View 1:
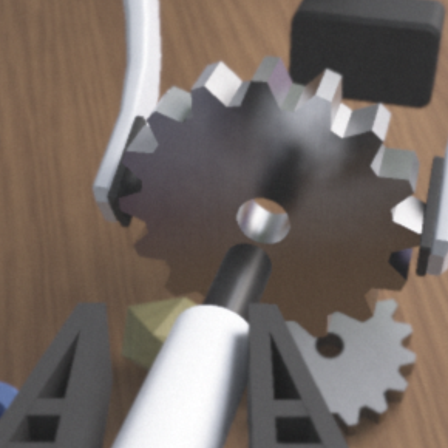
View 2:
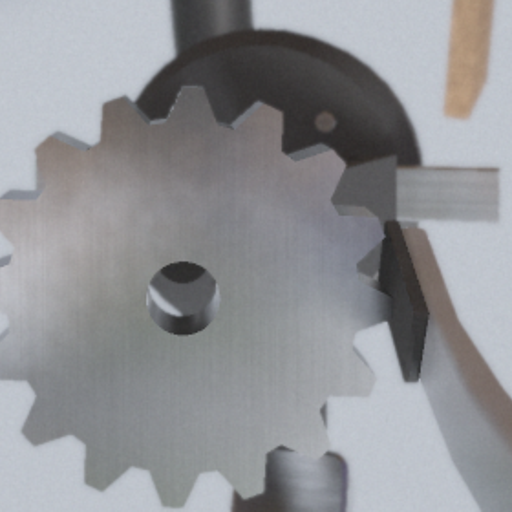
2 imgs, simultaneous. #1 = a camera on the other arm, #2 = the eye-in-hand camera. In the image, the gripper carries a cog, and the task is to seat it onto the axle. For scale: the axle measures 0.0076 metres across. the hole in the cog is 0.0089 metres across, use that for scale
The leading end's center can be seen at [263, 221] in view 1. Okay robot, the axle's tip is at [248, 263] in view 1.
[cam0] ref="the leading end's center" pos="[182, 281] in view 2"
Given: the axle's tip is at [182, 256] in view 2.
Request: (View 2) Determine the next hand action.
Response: Shift the cog 1.5 mm up in the image. Then guide it straight on.
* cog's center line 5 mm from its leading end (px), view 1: [270, 204]
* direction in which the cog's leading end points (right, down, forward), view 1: [-0.26, 0.54, -0.80]
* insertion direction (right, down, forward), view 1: [-0.26, 0.52, -0.82]
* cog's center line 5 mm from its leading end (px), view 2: [183, 290]
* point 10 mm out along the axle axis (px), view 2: [182, 269]
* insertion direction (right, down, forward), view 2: [0.00, 0.02, 1.00]
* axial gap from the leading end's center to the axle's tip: 9.9 mm
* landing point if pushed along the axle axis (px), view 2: [182, 267]
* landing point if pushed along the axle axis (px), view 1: [248, 255]
